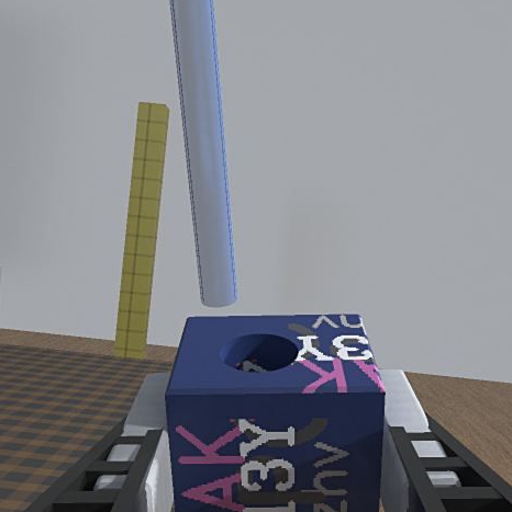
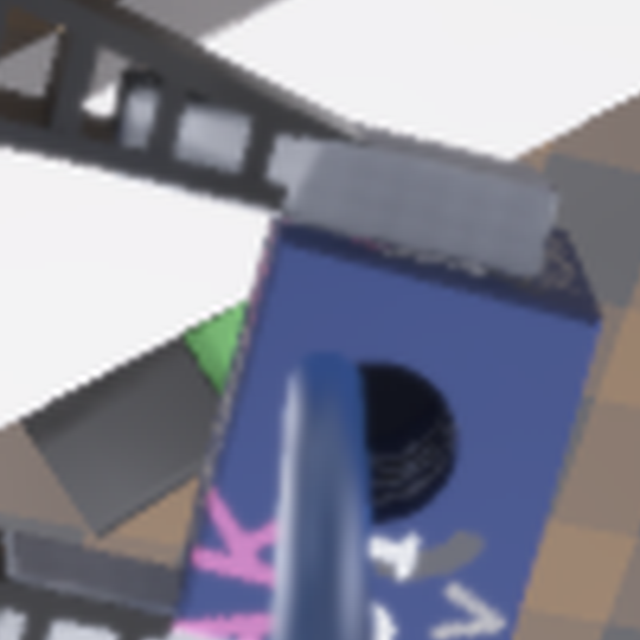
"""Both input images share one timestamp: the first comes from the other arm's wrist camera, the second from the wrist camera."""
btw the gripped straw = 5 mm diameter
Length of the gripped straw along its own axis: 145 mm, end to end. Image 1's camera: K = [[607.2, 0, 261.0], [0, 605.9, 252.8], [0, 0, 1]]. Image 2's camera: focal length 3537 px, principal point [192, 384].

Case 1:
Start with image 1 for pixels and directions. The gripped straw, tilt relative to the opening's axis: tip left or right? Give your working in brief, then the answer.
Tip at [219, 299]
30 mm back along its center line: [198, 70]
If it were straight, that would be at [207, 69]
The difference has a component of 9.6 px left
At about 8.42 px/mm, that's 9.6 / 8.42 = 1.1 mm
Its back end leans asin(1.1 / 30) = 2° that way, so its tip points right
Answer: Right
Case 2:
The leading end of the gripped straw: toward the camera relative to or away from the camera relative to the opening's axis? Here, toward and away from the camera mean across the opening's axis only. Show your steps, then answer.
Image 1: tip at [219, 299], opening at [259, 351]
Image 2: tip at [325, 387], opening at [374, 443]
Let g be the gap along the axis, d the offset away from image 1's camera, and s the offset to the right in image 1
s ≈ -5.4 mm
In image 1 it looks 7.2 mm out along the axis: 0.88 g + 0.48 d + 0.02 s = 7.2
In image 2 it looks -3.1 mm across the axis (right is positive): 0.97 d - 0.26 s = -3.1
Solving: g = 10.8 mm, d = -4.6 mm
Answer: Toward
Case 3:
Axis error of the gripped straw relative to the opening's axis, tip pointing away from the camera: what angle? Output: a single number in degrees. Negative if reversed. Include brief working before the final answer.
Tip at [219, 299]
30 mm back along its center line: [198, 70]
If it were straight, that would be at [207, 69]
The difference has a component of 0.1 px toward the camera
At about 0.54 px/mm, that's 0.1 / 0.54 = 0.2 mm
Its back end leans asin(0.2 / 30) = 0° that way
Answer: 0
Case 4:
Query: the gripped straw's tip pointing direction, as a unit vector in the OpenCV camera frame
[0.06, 0.94, 0.34]
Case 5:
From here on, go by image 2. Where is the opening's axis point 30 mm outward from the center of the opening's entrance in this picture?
[380, 547]
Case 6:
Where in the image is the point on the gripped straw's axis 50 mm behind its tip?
[324, 541]
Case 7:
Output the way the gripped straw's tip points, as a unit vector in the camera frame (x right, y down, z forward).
[0.04, -0.16, 0.99]
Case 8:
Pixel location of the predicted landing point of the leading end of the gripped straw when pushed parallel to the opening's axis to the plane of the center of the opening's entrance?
[325, 356]
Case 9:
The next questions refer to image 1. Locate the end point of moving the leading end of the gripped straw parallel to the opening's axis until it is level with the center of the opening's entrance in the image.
[222, 369]
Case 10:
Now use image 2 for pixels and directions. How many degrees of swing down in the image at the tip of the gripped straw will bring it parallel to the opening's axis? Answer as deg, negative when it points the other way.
-2
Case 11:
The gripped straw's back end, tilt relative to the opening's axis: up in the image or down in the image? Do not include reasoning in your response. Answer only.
Up
